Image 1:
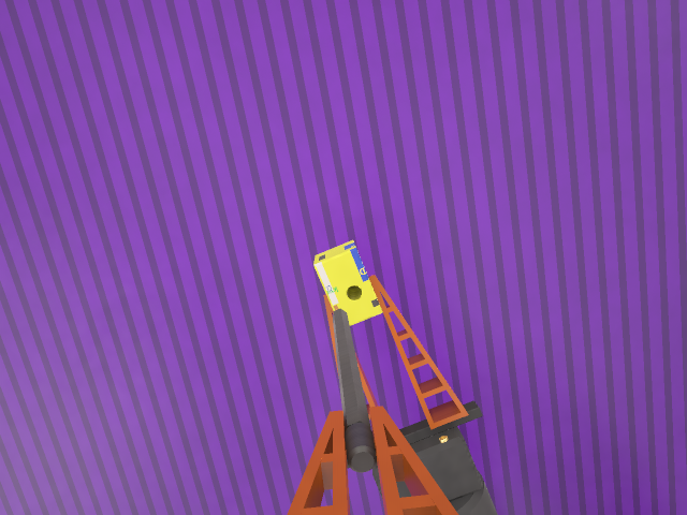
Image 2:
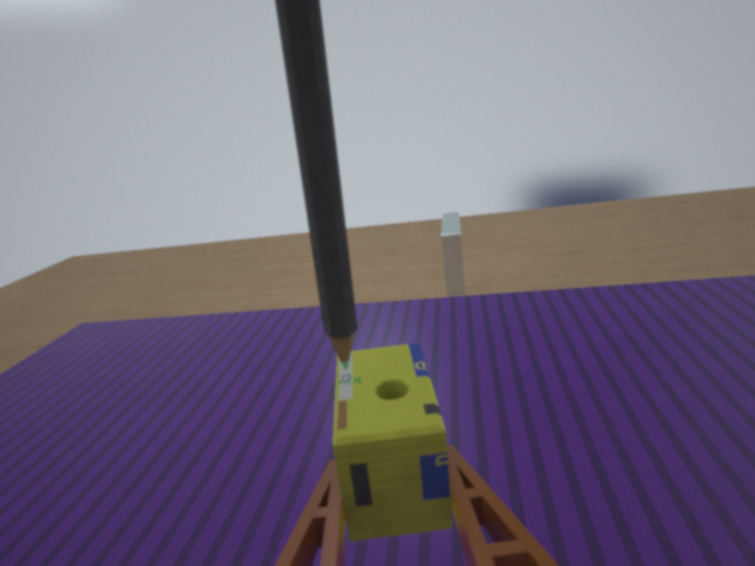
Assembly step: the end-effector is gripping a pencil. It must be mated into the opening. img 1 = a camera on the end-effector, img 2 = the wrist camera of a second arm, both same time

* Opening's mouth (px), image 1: (354, 293)
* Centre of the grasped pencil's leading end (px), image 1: (338, 308)
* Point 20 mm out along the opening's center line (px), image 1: (356, 303)
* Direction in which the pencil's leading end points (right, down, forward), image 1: [-0.06, -0.21, 0.98]
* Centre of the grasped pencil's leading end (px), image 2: (345, 368)
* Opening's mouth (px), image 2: (391, 389)
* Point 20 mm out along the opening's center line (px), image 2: (383, 316)
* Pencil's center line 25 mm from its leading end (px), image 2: (333, 271)
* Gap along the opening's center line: 9 mm
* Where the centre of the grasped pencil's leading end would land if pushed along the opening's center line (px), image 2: (350, 399)
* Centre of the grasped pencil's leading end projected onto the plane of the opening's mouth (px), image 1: (338, 304)

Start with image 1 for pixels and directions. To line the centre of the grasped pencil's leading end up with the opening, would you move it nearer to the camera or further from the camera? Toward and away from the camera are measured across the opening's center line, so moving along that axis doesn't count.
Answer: Nearer

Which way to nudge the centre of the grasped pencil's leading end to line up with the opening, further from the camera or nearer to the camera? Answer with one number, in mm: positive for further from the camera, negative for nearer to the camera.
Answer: -5

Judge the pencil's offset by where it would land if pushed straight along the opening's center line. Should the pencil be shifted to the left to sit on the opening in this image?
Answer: No

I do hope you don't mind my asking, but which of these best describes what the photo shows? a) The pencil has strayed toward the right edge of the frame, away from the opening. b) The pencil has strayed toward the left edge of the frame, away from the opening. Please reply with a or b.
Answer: b

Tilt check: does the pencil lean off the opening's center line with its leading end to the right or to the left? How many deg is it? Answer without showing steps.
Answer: Left, 2°

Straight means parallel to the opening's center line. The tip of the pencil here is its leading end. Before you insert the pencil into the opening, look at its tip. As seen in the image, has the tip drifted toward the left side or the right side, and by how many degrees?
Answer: The left side, 2 degrees

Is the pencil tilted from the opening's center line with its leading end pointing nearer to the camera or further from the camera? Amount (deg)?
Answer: Nearer, 2°

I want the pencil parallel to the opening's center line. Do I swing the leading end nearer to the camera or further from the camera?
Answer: Further

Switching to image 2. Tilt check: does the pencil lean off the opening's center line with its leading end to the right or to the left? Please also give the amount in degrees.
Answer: Left, 1°

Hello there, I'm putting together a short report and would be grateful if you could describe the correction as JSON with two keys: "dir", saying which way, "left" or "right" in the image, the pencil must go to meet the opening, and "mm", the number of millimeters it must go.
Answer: {"dir": "right", "mm": 10}

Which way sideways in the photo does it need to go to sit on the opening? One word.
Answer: right

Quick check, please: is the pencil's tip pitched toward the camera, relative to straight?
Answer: No

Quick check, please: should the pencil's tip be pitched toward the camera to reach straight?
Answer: Yes
